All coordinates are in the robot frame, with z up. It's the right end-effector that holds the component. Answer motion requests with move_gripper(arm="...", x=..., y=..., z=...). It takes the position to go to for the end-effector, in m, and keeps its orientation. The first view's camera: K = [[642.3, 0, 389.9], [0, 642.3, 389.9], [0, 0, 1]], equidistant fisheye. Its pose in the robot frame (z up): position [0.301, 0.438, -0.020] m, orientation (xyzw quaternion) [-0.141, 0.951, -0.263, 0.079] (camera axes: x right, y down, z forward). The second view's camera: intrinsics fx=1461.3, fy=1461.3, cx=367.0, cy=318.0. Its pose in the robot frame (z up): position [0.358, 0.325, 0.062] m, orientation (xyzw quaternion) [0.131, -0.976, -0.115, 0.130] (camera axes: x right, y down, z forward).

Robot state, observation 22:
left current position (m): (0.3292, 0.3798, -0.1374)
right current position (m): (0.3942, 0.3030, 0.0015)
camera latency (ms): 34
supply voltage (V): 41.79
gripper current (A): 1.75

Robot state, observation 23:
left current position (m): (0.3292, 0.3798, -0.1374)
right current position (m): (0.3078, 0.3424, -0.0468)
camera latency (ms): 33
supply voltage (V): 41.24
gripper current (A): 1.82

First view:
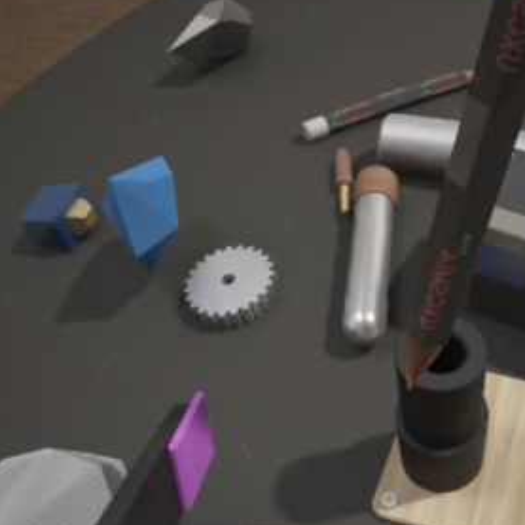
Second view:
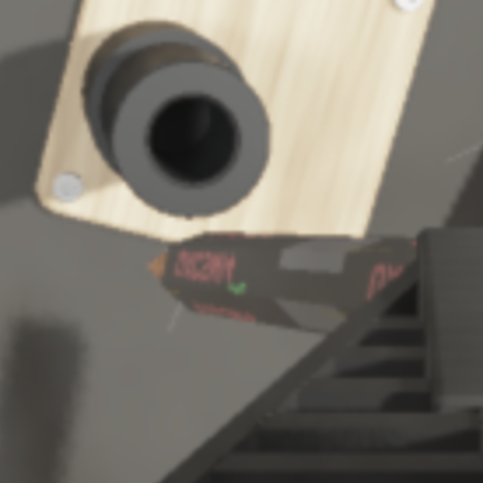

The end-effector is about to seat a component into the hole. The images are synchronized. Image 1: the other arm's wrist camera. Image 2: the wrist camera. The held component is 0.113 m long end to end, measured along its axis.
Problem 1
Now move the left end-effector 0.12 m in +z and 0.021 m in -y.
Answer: move_gripper(arm="left", x=0.3292, y=0.3588, z=-0.0174)
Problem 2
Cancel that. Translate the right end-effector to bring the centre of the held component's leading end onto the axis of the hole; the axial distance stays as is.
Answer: move_gripper(arm="right", x=0.3056, y=0.3246, z=-0.0468)
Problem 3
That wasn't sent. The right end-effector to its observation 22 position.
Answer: move_gripper(arm="right", x=0.3942, y=0.3030, z=0.0015)
